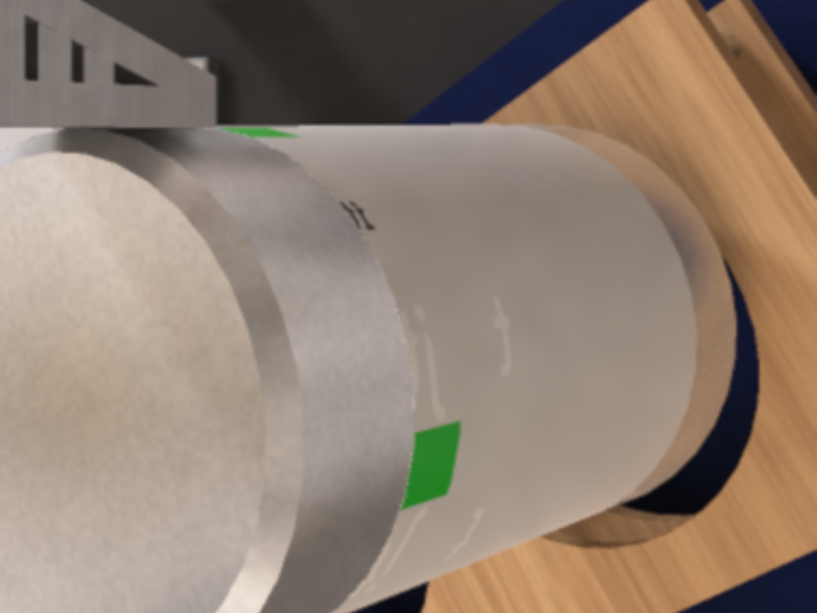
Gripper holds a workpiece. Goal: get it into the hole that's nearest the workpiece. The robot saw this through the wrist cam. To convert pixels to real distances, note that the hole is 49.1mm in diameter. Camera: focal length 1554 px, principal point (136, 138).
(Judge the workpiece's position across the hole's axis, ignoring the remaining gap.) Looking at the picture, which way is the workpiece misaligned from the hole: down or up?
Up
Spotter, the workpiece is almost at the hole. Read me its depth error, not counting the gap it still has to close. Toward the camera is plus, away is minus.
+4.7 mm
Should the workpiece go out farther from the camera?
Yes
